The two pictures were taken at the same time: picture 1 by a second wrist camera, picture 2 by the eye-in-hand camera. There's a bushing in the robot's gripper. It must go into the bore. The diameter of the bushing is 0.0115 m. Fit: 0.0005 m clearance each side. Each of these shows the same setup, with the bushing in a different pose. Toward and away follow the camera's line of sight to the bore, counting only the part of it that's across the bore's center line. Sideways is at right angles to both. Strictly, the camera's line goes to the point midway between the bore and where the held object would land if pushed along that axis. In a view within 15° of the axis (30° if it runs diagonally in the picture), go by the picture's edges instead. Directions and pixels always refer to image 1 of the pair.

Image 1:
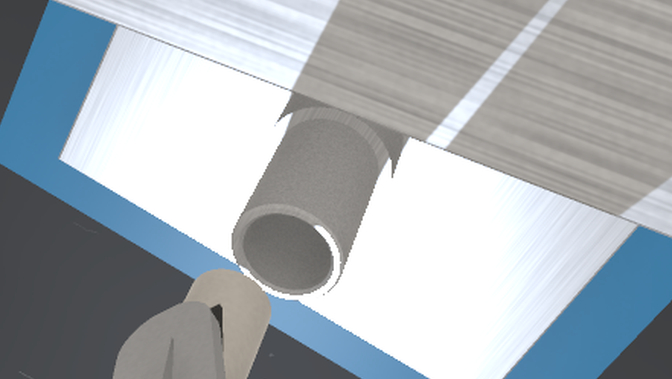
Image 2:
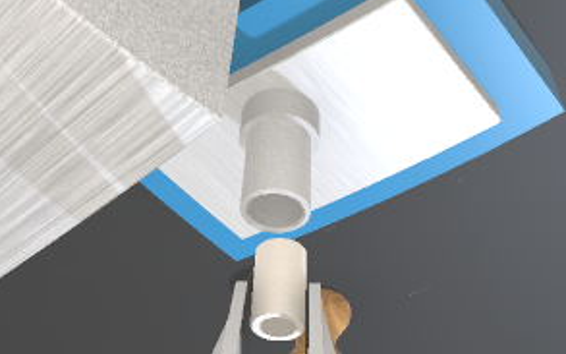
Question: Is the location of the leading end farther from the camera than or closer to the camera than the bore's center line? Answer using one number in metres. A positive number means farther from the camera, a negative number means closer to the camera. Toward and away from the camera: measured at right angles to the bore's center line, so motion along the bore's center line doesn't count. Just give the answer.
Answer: 0.0067
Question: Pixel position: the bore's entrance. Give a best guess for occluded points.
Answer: [285, 254]

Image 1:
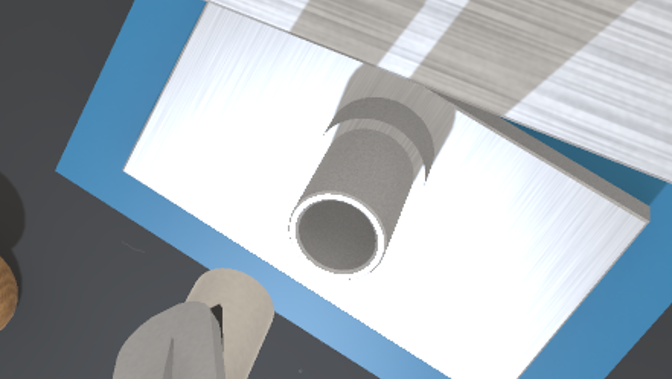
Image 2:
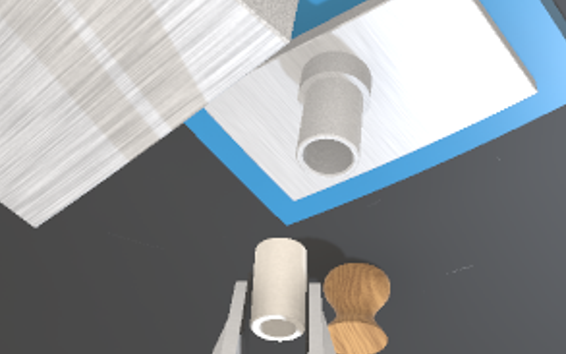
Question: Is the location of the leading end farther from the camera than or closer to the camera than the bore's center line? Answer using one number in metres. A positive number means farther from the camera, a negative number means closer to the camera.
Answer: -0.0024
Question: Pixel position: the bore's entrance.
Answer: [336, 237]

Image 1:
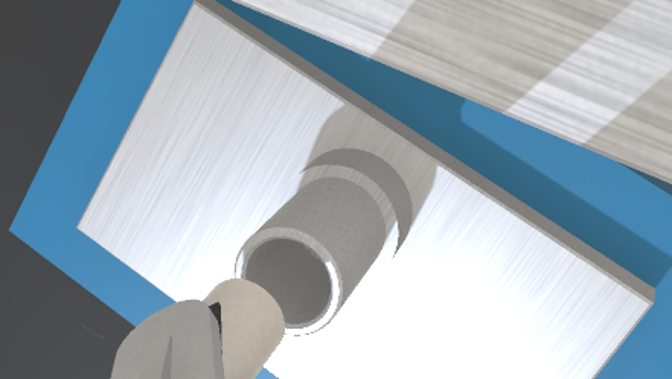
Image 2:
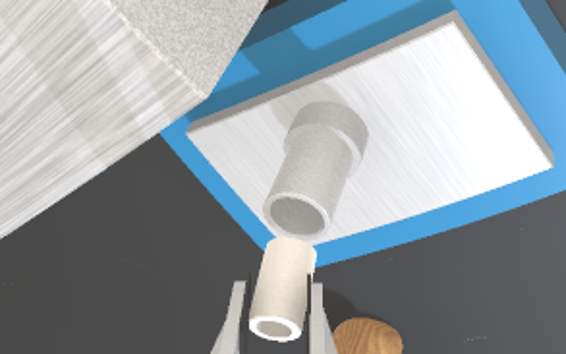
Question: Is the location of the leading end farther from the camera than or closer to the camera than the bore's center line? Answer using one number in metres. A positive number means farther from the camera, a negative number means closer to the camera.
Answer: 0.0040
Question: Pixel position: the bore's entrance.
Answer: [286, 283]

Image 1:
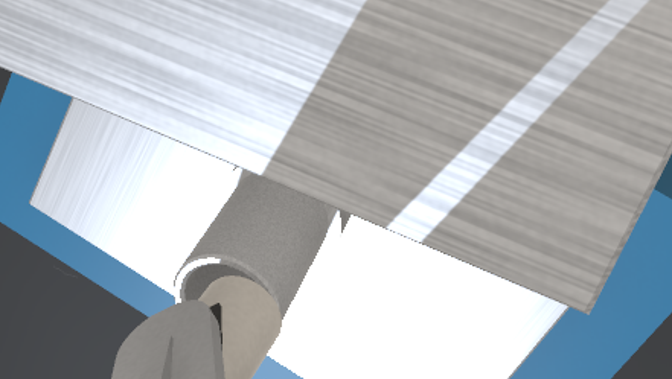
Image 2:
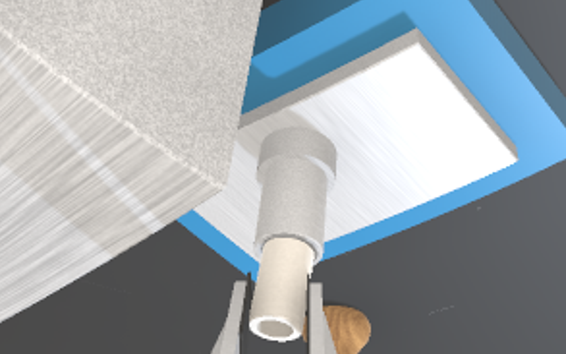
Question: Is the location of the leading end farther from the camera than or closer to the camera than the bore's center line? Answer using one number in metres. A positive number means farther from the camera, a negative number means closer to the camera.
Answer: -0.0028
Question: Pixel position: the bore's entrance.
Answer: [224, 304]

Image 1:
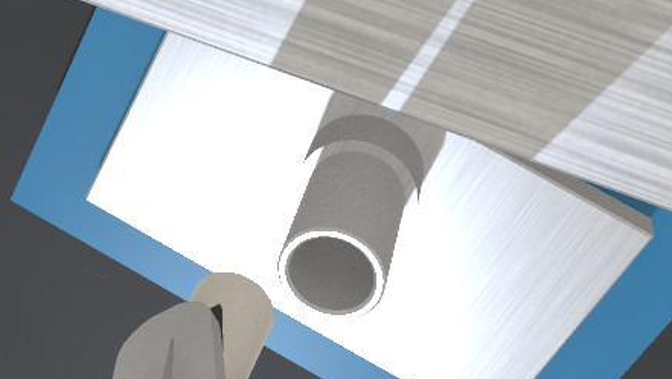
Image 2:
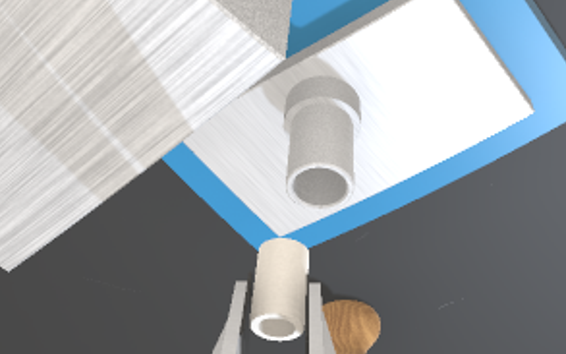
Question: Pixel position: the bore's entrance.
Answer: [330, 276]

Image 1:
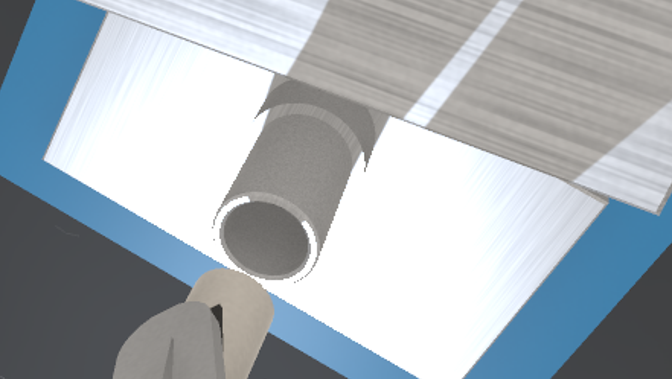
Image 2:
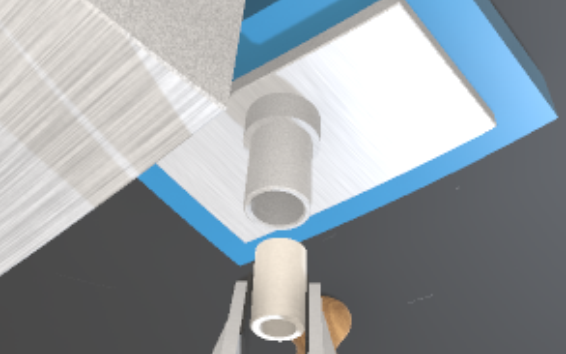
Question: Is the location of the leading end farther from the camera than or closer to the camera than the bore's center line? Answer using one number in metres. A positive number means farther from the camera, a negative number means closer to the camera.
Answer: 0.0024
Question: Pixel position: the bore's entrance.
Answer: [264, 241]
